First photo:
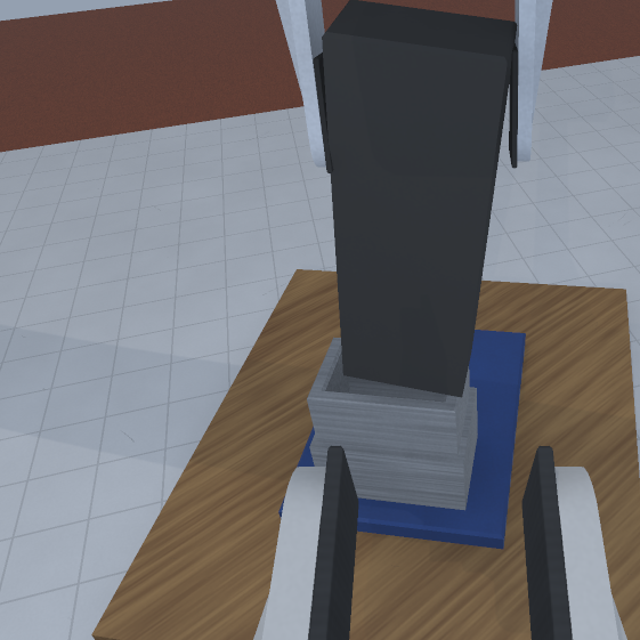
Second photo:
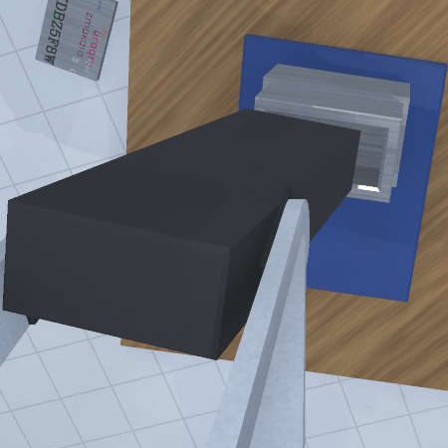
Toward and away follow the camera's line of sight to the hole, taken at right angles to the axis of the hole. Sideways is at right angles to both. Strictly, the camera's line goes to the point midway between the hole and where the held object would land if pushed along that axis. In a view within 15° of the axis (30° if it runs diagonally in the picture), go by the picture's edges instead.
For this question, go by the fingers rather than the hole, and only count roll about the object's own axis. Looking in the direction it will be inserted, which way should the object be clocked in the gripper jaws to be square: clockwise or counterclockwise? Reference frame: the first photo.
Counterclockwise
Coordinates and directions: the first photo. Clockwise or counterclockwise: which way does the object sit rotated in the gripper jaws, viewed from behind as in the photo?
Clockwise
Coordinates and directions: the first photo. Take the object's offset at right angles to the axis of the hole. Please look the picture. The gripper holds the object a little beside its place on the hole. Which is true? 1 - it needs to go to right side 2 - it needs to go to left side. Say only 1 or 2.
2
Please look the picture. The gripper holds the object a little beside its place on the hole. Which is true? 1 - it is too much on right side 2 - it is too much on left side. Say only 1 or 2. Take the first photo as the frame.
1
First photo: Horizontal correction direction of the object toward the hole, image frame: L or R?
L
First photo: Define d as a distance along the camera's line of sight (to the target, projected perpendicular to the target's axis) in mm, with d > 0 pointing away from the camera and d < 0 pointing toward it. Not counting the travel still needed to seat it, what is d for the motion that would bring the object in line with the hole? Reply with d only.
3.6
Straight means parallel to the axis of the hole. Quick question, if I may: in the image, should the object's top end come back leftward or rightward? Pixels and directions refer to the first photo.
It should come back 5° leftward.
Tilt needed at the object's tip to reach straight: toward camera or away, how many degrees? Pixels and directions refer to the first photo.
Toward, 7°
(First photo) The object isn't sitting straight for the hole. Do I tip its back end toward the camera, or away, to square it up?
Away
